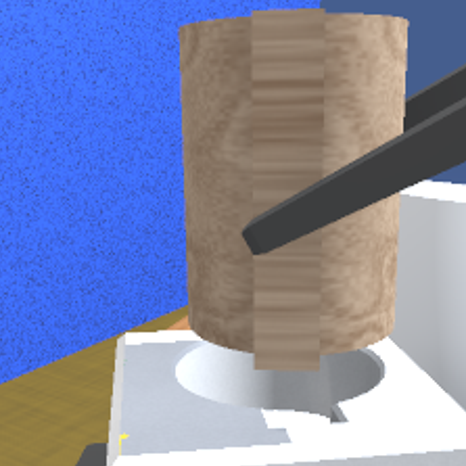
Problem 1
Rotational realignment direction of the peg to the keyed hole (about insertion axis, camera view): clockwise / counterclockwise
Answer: counterclockwise
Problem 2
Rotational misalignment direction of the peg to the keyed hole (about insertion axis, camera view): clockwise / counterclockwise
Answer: clockwise
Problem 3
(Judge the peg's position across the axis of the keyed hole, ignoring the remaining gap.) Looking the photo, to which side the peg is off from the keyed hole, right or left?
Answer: Right
